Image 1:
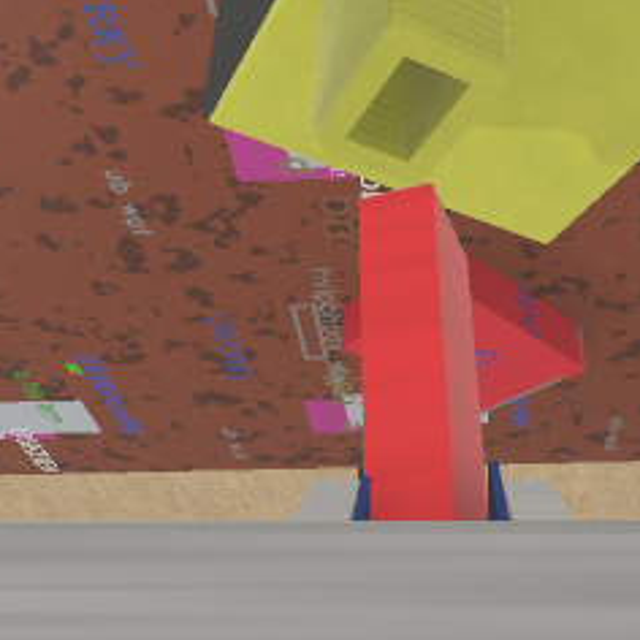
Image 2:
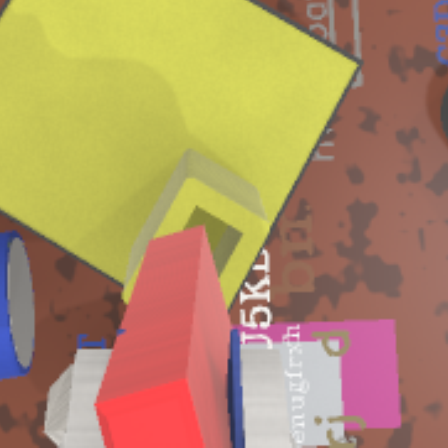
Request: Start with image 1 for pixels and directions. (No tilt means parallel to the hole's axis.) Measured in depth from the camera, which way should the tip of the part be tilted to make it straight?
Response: Away from the camera
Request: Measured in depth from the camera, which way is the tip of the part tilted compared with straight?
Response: Toward the camera
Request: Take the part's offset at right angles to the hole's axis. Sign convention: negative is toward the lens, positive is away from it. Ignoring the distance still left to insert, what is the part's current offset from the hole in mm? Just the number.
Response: 1.9
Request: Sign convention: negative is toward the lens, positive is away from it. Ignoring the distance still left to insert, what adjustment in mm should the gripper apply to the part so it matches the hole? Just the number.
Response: -1.9
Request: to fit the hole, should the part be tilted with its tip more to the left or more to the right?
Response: right
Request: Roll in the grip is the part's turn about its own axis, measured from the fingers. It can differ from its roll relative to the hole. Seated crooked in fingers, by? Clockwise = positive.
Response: -16°
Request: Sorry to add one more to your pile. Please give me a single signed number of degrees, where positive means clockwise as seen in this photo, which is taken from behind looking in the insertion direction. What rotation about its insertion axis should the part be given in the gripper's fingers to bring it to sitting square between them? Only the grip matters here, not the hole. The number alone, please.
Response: 16
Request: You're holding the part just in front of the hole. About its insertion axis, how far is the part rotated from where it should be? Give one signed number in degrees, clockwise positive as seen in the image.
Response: -46°
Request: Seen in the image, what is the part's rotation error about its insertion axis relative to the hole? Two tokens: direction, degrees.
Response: anticlockwise 46
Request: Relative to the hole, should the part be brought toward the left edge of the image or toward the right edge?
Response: It should be brought toward the left edge.
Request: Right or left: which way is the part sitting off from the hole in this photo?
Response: right
